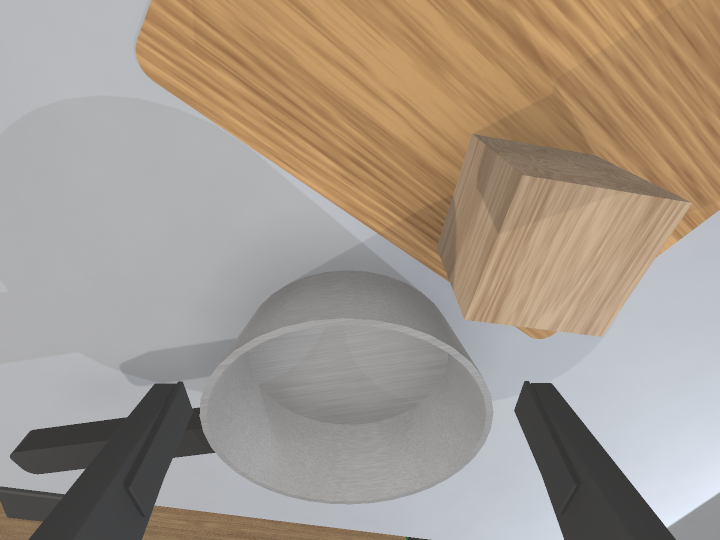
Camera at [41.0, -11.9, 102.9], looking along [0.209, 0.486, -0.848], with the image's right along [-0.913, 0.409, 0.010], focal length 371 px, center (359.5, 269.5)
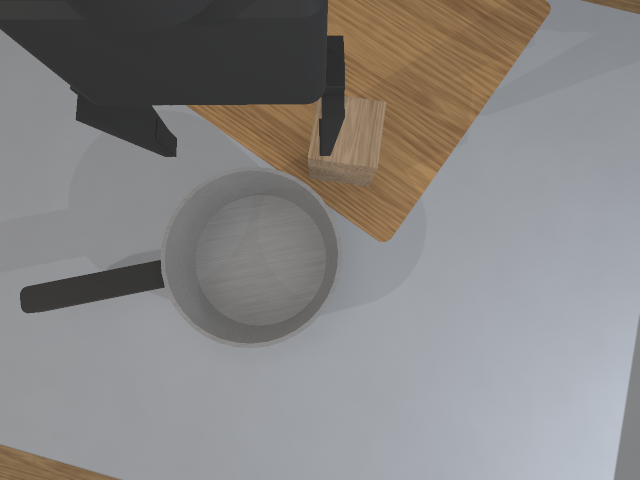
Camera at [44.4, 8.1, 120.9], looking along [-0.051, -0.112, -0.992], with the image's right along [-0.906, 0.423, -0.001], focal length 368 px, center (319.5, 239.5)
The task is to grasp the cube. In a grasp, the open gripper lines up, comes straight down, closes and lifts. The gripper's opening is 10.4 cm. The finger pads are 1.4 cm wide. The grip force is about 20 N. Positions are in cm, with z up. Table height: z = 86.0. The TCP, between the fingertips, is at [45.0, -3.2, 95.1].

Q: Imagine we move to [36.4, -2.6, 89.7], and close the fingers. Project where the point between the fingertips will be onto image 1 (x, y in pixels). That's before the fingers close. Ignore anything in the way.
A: [555, 232]

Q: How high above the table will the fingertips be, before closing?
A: 3.7 cm

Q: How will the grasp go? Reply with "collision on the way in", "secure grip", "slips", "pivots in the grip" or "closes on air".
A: secure grip
